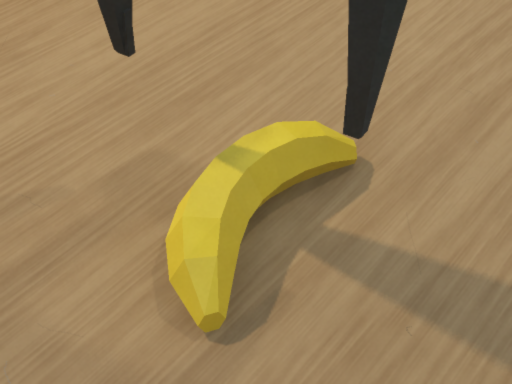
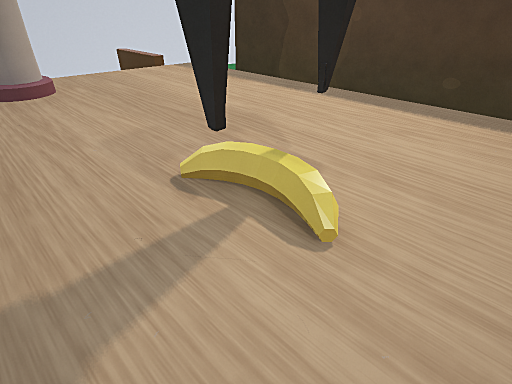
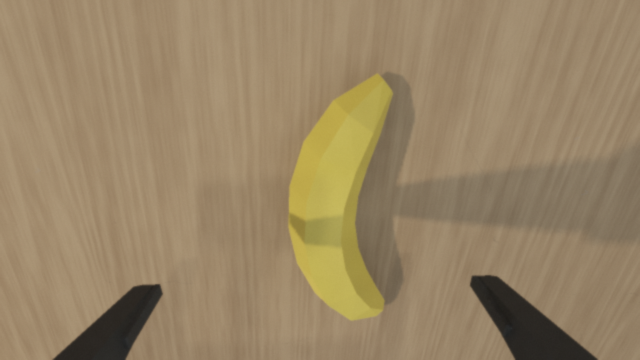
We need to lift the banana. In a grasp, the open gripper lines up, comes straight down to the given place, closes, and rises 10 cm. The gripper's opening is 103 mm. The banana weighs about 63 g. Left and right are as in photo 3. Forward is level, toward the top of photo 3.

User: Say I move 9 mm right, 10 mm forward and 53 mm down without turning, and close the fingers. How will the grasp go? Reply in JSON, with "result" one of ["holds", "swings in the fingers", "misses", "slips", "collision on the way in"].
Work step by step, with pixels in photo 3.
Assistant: Open fingertips: (225, 192) and (441, 187)
Their height above the table: 6 mm
Way in: clear.
The fingers overlap it by 21 mm from their tips.
Width at the pads: 31 mm
Once gripped, the pads press on it about 10° from head-on.
Weight: about 63 g
Center of mass: (336, 223), 15 mm horizontally from the middle of where it's gripped
The pads can hold that.
Answer: {"result": "holds"}
